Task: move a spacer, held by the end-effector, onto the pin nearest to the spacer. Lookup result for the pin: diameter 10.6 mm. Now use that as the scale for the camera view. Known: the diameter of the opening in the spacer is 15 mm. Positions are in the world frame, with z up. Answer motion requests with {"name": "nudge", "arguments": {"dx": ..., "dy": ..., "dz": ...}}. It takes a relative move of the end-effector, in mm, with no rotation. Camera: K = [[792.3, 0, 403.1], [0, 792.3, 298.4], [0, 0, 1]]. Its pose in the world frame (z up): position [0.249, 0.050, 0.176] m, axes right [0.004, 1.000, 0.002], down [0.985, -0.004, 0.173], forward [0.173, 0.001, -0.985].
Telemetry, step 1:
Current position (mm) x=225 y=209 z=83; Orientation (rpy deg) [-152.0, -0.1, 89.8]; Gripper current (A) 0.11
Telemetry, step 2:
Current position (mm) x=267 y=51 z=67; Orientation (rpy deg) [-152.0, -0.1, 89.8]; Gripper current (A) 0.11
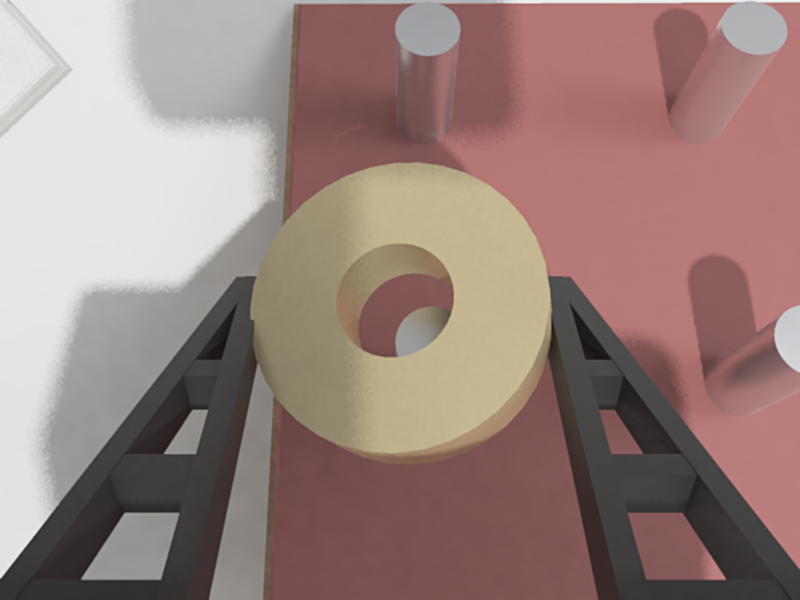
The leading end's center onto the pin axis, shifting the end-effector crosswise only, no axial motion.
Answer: {"name": "nudge", "arguments": {"dx": 1, "dy": 3, "dz": 1}}

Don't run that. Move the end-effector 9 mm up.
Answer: {"name": "nudge", "arguments": {"dx": 0, "dy": 0, "dz": 9}}

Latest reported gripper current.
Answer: 0.11 A

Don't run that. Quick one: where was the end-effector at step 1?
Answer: x=225 y=209 z=83
